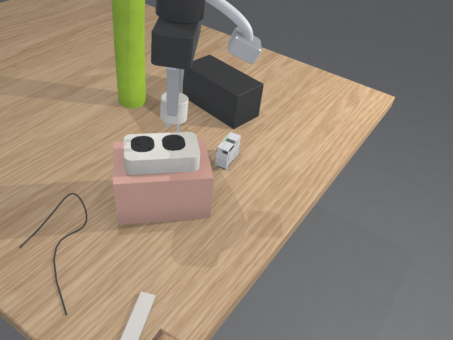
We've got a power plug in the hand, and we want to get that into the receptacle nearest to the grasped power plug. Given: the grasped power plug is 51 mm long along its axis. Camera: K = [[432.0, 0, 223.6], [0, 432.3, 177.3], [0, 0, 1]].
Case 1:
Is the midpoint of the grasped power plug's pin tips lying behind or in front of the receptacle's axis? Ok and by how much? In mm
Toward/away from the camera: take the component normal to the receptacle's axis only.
Unclear from this view: probably between 5.0 mm in front and 7.0 mm behind. I'd look again from closer, or from another side.
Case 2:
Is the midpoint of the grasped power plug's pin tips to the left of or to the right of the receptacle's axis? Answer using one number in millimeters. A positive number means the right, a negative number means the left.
-1.1
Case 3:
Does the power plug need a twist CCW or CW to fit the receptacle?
It needs a 14° twist CCW.
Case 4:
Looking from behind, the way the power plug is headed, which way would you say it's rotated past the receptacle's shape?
Clockwise.
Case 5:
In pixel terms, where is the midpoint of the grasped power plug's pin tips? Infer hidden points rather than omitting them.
(173, 127)
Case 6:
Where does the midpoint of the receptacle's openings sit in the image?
(173, 142)
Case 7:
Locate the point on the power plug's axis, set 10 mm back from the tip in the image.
(173, 121)
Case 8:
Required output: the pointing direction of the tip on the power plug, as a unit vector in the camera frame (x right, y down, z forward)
[-0.13, 0.77, 0.62]
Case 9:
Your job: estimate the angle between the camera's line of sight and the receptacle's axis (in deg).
52
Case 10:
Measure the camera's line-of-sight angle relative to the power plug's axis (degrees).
58
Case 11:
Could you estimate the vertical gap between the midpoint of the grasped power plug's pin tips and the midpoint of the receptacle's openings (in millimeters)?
29.4
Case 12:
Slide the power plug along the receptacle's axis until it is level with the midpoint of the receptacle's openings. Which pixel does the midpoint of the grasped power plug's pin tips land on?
(172, 142)
